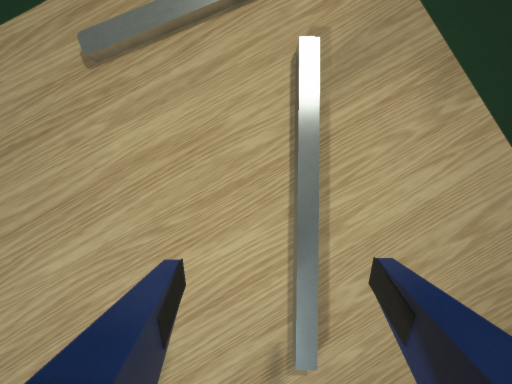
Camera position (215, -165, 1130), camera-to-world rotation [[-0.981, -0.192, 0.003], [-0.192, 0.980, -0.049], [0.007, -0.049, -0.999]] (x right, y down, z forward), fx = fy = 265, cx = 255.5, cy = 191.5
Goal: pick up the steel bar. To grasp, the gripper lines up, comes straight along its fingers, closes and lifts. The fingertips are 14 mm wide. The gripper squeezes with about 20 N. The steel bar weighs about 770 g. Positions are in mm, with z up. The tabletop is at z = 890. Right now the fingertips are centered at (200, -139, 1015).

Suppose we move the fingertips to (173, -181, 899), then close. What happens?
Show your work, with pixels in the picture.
Open fingertips: (259, 196) and (350, 196)
Their height above the table: 9 mm
Way in: clear.
The fingers overlap it by 15 mm from their tips.
Width at the pads: 17 mm
Once gripped, the pads press on it head-on.
Weight: about 770 g
Center of mass: (305, 198)
The pads can hold that.
Answer: It's held firmly, and lifts cleanly.

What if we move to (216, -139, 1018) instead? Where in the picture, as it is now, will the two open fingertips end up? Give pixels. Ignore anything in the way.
(144, 266) and (335, 264)

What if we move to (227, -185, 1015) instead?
(144, 155) and (326, 154)
